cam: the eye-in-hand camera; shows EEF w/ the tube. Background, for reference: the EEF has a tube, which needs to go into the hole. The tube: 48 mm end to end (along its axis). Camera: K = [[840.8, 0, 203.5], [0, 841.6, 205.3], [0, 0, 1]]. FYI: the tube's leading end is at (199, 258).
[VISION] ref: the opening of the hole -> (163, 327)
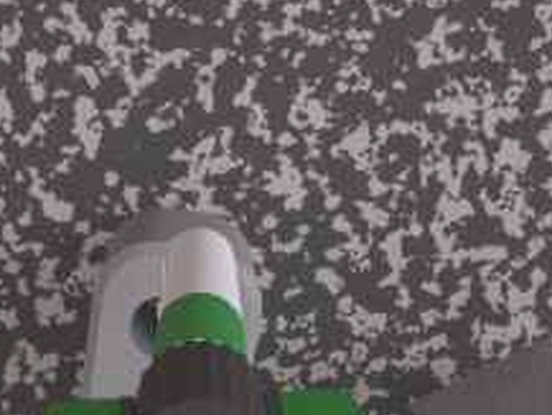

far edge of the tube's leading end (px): (197, 288)
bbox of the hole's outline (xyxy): [130, 295, 197, 359]
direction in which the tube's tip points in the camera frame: [-0.01, -0.28, 0.96]
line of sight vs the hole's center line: 21 degrees
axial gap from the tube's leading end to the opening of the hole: 8 mm
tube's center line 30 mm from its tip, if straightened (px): (201, 343)
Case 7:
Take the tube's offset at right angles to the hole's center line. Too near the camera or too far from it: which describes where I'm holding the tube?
Too near the camera.
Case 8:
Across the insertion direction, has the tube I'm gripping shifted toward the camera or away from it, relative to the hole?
It has shifted toward the camera.
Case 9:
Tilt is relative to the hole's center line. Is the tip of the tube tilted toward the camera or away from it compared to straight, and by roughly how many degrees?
Toward the camera, 3°
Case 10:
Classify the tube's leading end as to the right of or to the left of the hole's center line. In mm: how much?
right, 5 mm
